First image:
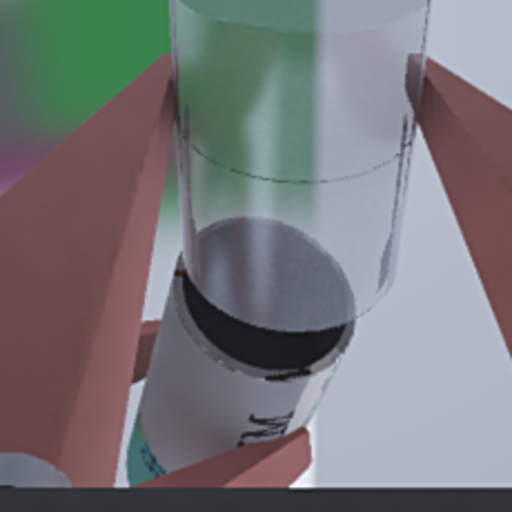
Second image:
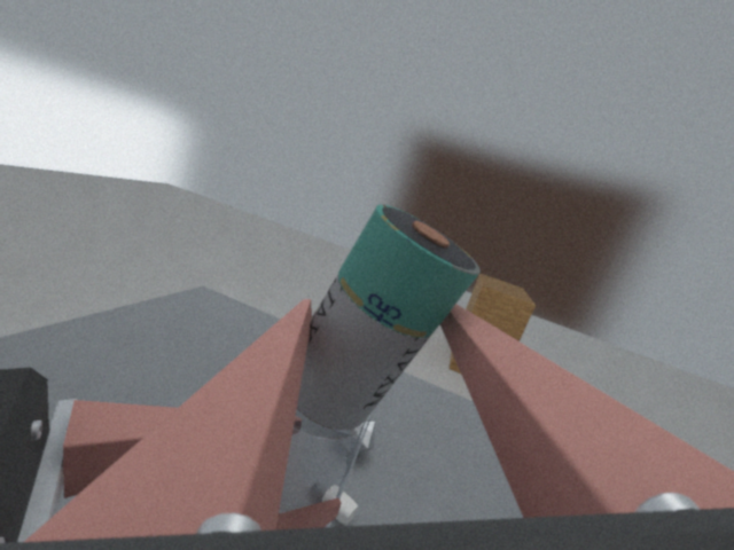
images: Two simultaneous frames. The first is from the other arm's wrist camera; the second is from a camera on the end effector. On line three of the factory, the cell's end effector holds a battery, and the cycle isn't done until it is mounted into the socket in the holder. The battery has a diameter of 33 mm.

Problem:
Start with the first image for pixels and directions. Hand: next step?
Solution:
Tilt the battery's rear end 13° right and 5° towards the camera, pivoting on its tip. Move the battery 3.9 mm right and 2.4 mm away from the camera. Then push it straight in.
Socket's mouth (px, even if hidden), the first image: x=289, y=243
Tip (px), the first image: x=266, y=288
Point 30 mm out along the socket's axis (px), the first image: x=285, y=362
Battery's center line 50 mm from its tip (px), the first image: x=210, y=435
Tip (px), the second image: x=327, y=387
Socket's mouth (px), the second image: x=321, y=399
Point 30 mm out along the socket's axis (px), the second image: x=346, y=324
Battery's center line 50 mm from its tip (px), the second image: x=407, y=268
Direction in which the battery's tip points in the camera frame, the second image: [-0.49, 0.79, 0.37]
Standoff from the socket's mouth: 8.4 mm
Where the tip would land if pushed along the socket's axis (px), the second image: x=320, y=407
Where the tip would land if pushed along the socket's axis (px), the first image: x=266, y=252
